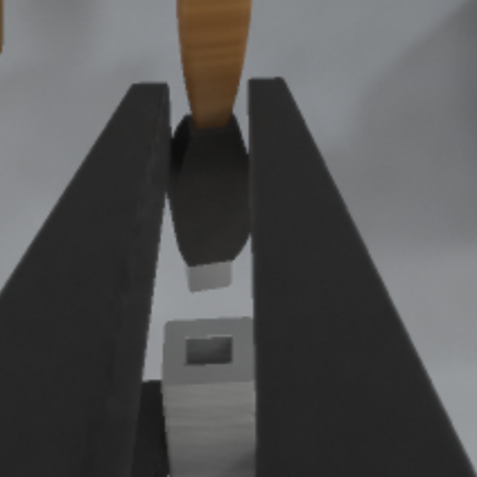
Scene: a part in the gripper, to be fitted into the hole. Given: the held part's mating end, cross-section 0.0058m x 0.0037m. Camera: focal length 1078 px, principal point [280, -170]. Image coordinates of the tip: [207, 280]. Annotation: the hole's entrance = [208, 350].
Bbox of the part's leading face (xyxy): [187, 268, 228, 292]
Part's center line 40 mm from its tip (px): [213, 33]
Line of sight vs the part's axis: 43°
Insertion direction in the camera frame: [0.02, 0.91, 0.42]
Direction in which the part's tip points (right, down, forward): [-0.05, 0.91, 0.41]
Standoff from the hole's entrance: 7.8 mm
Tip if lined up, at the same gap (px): [206, 308]
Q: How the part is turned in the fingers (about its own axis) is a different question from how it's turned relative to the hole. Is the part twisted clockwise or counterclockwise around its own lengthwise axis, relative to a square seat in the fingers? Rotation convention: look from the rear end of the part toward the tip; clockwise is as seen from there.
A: Counterclockwise
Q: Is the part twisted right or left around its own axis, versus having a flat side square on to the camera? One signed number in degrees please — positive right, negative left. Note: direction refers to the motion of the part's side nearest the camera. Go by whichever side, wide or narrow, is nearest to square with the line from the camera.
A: 11
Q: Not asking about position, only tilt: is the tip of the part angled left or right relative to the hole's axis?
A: Left
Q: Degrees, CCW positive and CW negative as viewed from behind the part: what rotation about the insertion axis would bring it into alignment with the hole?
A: -11°
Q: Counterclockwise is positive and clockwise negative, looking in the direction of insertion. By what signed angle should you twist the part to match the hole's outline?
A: -11°
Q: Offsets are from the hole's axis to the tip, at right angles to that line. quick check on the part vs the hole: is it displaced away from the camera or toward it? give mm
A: away from the camera, 4.6 mm
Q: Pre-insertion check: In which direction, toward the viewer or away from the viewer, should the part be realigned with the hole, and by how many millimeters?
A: Toward the viewer, 4.6 mm
